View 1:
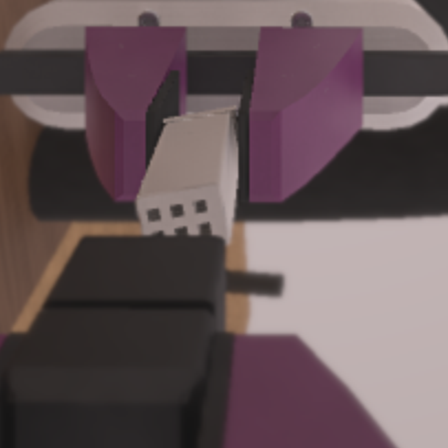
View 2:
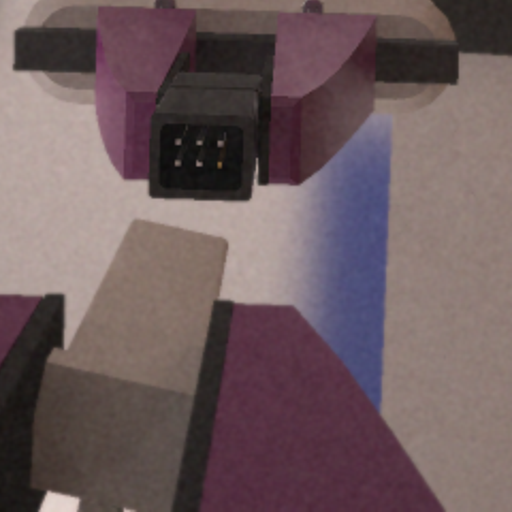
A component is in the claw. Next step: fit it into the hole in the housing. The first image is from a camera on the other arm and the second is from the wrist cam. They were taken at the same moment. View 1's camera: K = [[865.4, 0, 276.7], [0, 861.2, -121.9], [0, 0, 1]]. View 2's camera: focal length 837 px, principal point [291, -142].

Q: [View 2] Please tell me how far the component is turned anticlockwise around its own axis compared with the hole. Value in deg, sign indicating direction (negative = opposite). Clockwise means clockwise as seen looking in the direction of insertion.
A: -11
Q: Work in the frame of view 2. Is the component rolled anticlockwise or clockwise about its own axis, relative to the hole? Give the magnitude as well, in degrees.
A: 11 deg clockwise
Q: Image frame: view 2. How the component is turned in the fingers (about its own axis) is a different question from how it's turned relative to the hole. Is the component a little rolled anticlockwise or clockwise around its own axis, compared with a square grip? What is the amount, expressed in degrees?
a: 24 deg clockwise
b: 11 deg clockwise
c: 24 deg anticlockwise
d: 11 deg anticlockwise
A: b
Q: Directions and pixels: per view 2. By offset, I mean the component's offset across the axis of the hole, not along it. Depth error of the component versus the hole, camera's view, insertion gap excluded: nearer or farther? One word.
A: farther
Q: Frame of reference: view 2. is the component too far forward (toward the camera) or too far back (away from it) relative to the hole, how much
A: too far back, 2.7 mm
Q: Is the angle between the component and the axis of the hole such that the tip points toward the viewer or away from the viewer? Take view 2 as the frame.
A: away
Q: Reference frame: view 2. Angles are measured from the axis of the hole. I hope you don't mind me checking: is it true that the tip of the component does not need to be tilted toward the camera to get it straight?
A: No
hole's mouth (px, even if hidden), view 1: [152, 296]
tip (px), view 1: [183, 221]
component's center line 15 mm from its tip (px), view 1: [194, 175]
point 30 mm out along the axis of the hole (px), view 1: [187, 186]
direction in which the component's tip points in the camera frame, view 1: [0.00, 0.05, -1.00]
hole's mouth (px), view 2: [201, 157]
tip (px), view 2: [172, 265]
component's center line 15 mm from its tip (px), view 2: [149, 336]
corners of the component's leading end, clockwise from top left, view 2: [132, 216], [230, 238], [213, 315], [114, 293]
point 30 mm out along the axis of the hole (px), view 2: [166, 258]
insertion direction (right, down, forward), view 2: [0.01, 0.00, 1.00]
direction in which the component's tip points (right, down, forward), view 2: [0.00, 0.05, 1.00]
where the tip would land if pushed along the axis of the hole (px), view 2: [200, 177]
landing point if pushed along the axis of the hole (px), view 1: [151, 325]
